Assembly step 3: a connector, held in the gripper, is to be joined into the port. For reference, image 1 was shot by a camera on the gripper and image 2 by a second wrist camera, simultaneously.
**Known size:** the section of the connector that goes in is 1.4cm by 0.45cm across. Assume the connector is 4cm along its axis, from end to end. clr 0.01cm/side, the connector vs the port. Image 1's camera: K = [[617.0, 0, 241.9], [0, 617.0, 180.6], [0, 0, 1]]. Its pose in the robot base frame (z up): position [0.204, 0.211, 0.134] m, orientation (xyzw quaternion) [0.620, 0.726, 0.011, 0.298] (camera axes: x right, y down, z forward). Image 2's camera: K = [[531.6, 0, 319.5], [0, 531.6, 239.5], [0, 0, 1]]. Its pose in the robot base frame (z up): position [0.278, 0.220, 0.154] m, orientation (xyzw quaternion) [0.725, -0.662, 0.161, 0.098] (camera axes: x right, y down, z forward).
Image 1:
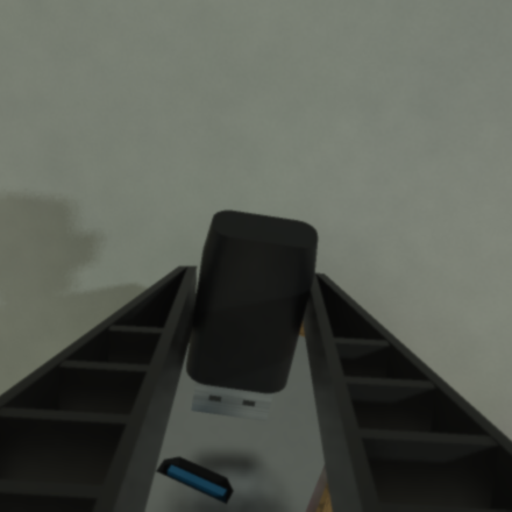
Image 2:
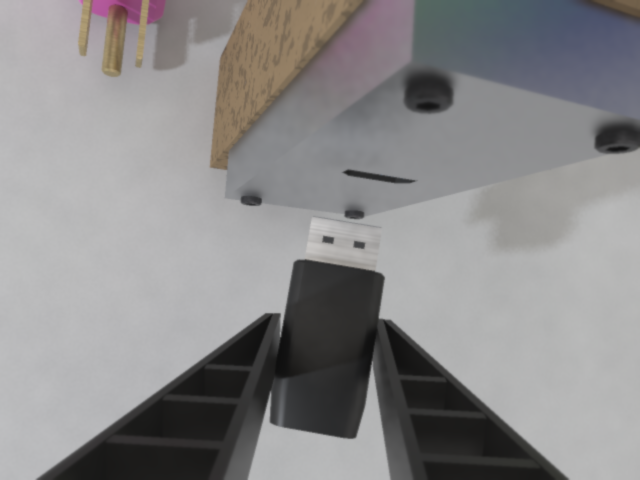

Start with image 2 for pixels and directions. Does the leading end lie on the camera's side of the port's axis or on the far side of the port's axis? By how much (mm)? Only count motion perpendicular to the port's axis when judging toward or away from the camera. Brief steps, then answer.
Image 2: leading end at [346, 223], port at [377, 177]
Image 1: leading end at [229, 407], port at [196, 476]
Let g be the gap along the axis, d the offset away from image 2's camera, and s the offset to the right in image 2
s ≈ -5.4 mm
In image 2 it looks 9.4 mm out along the axis: 0.97 g + 0.23 d + 0.01 s = 9.4
In image 1 it looks 11.8 mm out along the axis: 0.61 g + 0.79 d + 0.03 s = 11.8
Solving: g = 7.5 mm, d = 9.3 mm
Answer: 9.3 mm to the far side

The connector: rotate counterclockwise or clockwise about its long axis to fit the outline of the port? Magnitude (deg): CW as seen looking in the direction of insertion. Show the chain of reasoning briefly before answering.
Across its leading end, its midline runs from [312, 217] to [381, 228]
Matched to the port, that would run from [314, 215] to [377, 230]
So it's rolled about 22° counterclockwise
Answer: 22° clockwise

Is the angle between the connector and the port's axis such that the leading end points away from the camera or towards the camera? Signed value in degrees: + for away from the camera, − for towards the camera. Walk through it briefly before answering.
If it were straight, the connector would be seen about 82° from end-on
It's seen about 80° from end-on
Its tail end leans 82 - 80 = 2° towards the camera, so its leading end points away from the camera
Answer: 2
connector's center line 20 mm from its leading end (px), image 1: [245, 326]
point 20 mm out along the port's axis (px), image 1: [199, 394]
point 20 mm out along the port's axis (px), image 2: [371, 285]
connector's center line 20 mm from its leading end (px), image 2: [330, 322]
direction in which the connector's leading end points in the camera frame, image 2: [0.17, -0.98, 0.14]
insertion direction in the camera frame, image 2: [0.07, -0.99, 0.10]
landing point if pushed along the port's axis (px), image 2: [349, 186]
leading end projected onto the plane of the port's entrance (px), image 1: [227, 435]

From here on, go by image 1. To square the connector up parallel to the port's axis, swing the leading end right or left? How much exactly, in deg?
5° right

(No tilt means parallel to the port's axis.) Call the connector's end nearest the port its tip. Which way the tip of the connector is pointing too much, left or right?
It points too much to the left.
